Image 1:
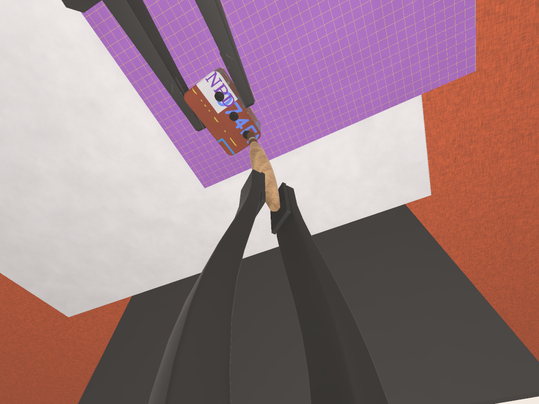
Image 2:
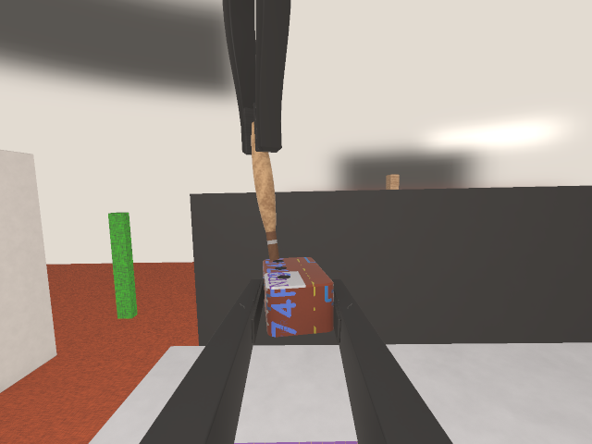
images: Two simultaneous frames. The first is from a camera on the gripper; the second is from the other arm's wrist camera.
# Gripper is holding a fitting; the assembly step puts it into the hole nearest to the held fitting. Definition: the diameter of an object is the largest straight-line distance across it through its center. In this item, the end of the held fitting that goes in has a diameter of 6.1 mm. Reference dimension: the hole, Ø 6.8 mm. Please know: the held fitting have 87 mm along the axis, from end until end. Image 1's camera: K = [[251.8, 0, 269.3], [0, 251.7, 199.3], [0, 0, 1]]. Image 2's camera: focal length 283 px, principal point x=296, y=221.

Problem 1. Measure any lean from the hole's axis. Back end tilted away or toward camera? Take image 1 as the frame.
away

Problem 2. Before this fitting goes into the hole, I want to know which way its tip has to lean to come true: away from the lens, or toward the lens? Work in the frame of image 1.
Away from the lens

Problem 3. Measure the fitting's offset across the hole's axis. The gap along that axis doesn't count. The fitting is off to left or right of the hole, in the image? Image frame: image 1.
Right

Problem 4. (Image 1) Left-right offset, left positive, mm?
-2.8 mm

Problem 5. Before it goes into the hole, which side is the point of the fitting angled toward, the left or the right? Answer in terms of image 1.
It's angled toward the left.
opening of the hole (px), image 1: x=247, y=134
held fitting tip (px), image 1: x=250, y=135
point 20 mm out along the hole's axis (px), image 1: x=245, y=144
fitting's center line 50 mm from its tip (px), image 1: x=262, y=169
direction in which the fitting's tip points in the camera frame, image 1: [-0.20, -0.61, 0.77]
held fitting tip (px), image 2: x=274, y=259
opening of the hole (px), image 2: x=278, y=261
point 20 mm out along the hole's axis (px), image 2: x=277, y=228
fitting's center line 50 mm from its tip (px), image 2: x=263, y=180
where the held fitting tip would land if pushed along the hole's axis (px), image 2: x=274, y=260
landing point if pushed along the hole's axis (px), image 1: x=250, y=135
